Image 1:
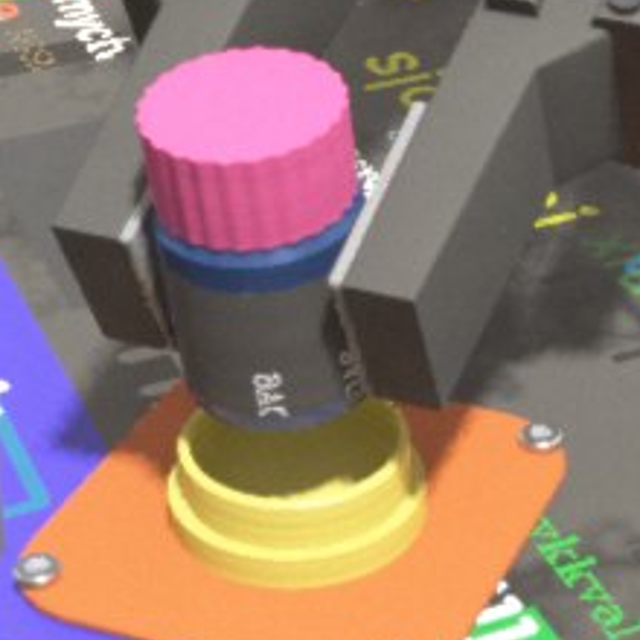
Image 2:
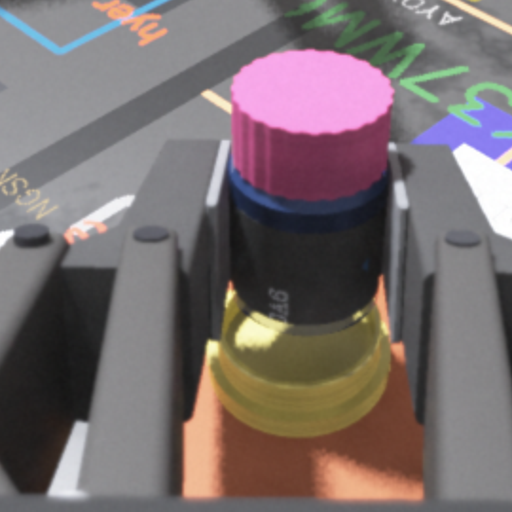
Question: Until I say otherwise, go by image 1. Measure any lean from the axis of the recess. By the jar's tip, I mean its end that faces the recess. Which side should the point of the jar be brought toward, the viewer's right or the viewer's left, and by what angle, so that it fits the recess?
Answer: The viewer's left, 4°
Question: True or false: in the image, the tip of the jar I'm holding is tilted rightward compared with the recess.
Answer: True
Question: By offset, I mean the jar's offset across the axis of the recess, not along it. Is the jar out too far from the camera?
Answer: Yes
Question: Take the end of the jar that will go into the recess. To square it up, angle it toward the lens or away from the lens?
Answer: Toward the lens
